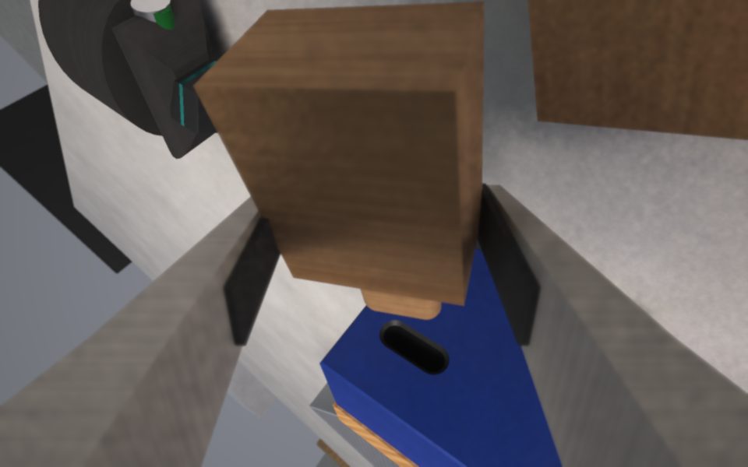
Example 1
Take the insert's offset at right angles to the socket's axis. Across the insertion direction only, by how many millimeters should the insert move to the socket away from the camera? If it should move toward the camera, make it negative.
-1.1 mm

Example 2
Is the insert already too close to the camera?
No

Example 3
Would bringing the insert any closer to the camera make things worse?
No

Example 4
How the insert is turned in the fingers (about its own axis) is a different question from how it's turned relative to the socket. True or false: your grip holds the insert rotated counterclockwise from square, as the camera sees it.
False

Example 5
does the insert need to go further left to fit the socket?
no

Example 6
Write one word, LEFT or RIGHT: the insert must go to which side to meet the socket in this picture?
RIGHT

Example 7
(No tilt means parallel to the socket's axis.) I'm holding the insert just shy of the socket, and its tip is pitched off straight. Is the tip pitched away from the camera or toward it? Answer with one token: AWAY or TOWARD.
TOWARD

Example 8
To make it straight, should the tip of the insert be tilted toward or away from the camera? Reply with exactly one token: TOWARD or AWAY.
AWAY

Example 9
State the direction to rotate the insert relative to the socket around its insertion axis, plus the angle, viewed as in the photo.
clockwise, 19°

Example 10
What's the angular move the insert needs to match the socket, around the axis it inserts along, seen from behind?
19 degrees clockwise

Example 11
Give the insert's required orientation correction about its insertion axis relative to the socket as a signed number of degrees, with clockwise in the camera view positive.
19°

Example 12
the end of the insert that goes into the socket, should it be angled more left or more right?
left

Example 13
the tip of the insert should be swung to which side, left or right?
left

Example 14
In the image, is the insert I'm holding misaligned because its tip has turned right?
Yes
